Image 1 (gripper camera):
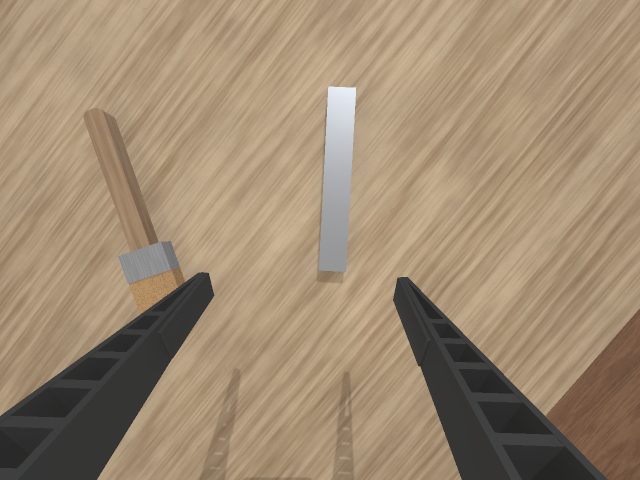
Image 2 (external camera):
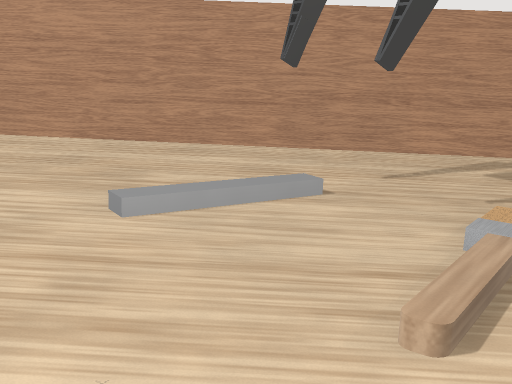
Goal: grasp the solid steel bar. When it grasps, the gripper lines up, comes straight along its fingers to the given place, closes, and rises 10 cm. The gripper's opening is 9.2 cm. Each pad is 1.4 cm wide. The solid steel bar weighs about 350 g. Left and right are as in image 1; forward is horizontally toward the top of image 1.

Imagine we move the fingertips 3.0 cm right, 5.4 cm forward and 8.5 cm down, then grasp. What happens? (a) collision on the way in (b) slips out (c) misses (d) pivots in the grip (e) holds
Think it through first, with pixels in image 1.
Open fingertips: [293, 201] and [400, 203]
Their height above the table: 1.1 cm
Way in: clear.
The fingers overlap it by 0.5 cm from their tips.
Width at the pads: 2.4 cm
Once gripped, the pads press on it about 5° from head-on.
Weight: about 350 g
Center of mass: [336, 181]
The pads can hold that.
Answer: e

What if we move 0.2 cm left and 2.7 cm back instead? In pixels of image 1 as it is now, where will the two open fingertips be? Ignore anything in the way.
[209, 337] and [390, 342]

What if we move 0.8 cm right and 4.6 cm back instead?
[229, 374] and [410, 379]
